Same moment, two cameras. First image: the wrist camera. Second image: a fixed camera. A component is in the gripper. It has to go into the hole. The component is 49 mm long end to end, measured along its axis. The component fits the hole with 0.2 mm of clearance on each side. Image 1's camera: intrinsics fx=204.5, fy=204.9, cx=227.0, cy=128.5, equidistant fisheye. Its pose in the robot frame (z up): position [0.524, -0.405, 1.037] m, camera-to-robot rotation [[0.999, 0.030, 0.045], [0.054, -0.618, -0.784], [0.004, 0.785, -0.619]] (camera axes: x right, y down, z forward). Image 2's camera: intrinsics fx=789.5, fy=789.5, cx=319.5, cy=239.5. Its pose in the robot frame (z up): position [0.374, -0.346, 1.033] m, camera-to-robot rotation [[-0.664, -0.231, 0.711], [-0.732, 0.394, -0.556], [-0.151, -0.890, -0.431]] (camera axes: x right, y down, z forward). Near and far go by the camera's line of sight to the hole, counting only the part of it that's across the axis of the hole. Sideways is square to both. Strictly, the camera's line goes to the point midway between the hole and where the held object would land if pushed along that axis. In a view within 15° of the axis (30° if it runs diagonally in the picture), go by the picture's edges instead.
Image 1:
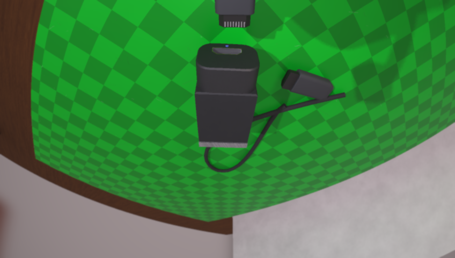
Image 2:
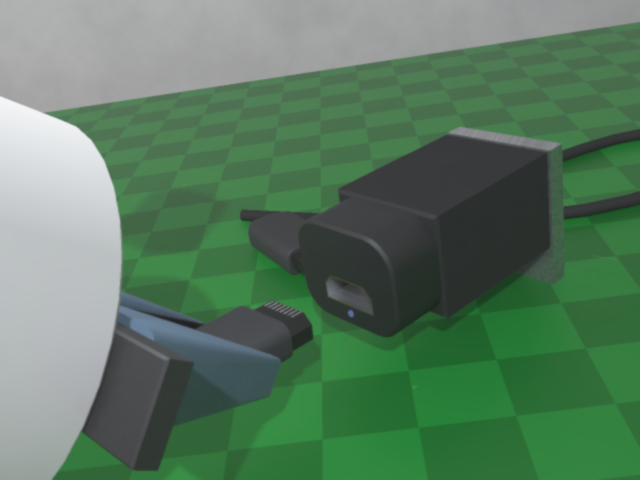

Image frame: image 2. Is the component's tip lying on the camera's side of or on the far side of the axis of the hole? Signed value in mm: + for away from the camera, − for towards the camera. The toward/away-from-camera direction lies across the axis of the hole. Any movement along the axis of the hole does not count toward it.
2.1

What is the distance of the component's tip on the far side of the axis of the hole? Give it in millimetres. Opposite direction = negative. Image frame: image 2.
2.1

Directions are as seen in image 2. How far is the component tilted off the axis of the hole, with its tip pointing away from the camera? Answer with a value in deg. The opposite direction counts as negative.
5

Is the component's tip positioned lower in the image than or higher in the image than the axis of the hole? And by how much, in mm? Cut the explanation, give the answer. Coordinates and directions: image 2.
higher, 2.8 mm

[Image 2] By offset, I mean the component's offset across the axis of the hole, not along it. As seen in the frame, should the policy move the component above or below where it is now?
Below
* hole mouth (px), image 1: x=227, y=51
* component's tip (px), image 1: x=234, y=24
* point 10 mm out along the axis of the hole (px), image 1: x=227, y=37
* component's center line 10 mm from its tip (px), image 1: x=234, y=10
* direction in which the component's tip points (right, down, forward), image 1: [0.00, 0.56, 0.83]
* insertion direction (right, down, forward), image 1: [-0.05, 0.62, 0.78]
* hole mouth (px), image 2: x=348, y=293
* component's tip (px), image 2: x=289, y=317
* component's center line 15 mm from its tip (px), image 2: x=249, y=339
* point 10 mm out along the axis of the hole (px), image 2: x=323, y=309
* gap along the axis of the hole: 19.5 mm
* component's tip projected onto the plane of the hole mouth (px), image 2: x=339, y=287
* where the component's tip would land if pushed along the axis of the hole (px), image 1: x=232, y=52
